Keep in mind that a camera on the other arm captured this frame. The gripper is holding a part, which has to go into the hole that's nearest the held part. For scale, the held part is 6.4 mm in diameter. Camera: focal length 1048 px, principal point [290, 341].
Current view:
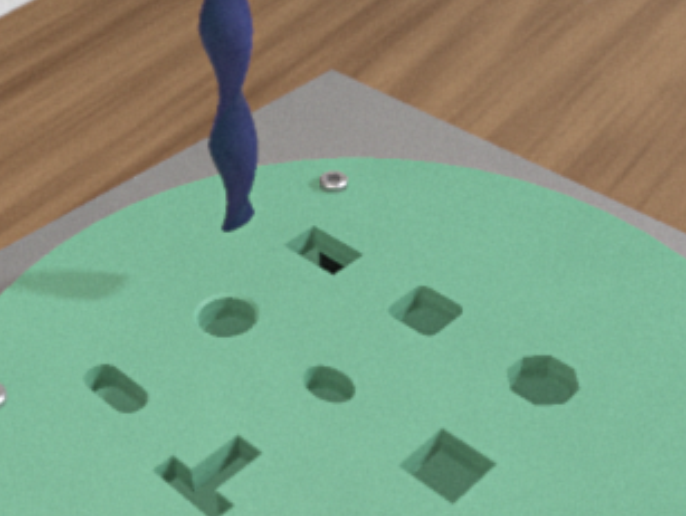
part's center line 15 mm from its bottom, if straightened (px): [230, 124]
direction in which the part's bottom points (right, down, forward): [0.02, 0.73, 0.69]
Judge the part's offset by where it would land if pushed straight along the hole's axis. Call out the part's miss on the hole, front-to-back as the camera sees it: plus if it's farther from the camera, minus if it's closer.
+4.1 mm
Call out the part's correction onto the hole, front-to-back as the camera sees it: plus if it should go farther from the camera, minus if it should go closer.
-4.1 mm
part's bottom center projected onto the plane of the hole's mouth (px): [243, 293]
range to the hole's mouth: 14.8 cm
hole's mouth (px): [226, 314]
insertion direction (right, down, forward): [0.03, 0.72, 0.69]
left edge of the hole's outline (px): [196, 316]
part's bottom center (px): [238, 220]
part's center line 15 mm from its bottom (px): [231, 123]
